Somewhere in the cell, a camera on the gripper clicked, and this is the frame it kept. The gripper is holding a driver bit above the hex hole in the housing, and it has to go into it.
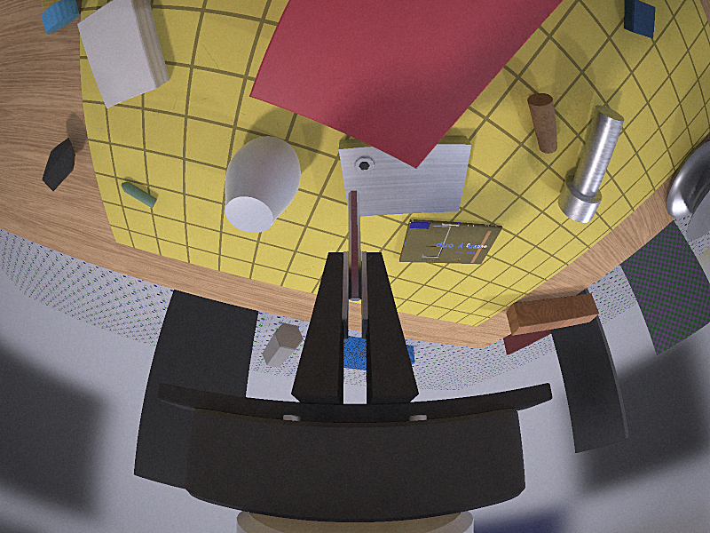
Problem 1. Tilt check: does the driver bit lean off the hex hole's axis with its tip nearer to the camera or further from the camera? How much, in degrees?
nearer, 12 degrees

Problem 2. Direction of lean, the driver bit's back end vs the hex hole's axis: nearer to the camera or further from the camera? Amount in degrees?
further, 12 degrees

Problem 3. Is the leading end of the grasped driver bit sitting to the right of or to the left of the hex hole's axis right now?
left

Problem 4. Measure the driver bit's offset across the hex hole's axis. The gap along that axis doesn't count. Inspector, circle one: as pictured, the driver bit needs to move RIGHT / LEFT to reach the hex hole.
Right

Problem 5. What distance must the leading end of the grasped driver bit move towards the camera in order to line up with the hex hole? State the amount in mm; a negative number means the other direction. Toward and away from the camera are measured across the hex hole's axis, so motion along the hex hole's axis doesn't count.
0.3

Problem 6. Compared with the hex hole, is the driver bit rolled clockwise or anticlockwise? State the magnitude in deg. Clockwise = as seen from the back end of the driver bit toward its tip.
Unclear from this view: somewhere between 31 degrees clockwise and 2 degrees clockwise. A closer look or another angle would help.

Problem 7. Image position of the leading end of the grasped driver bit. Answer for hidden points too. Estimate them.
[353, 193]

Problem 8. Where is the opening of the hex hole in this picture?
[364, 165]

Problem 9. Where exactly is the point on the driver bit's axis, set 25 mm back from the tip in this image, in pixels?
[354, 239]

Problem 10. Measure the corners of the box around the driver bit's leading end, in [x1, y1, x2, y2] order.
[348, 189, 359, 196]

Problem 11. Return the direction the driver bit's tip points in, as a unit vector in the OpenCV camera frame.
[-0.01, -0.91, 0.41]

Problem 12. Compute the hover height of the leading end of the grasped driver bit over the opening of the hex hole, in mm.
22.3 mm

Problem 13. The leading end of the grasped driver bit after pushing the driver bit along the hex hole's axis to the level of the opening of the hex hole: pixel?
[354, 166]
